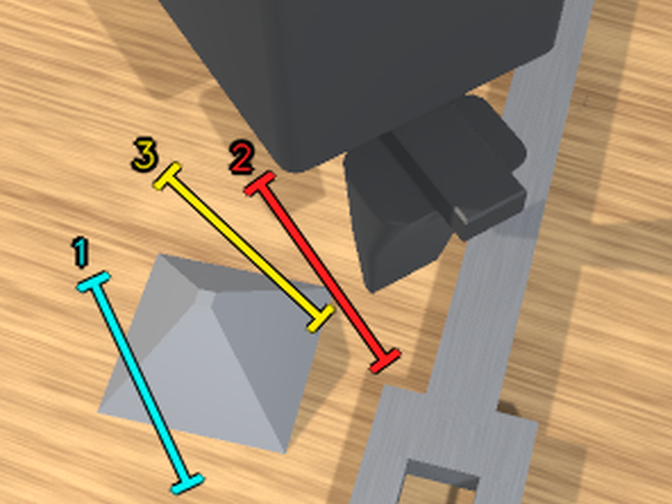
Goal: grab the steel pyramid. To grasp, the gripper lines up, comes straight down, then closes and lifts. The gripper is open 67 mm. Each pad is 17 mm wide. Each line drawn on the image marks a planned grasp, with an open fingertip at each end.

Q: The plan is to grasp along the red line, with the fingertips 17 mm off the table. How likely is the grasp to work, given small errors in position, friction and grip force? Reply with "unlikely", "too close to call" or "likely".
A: unlikely
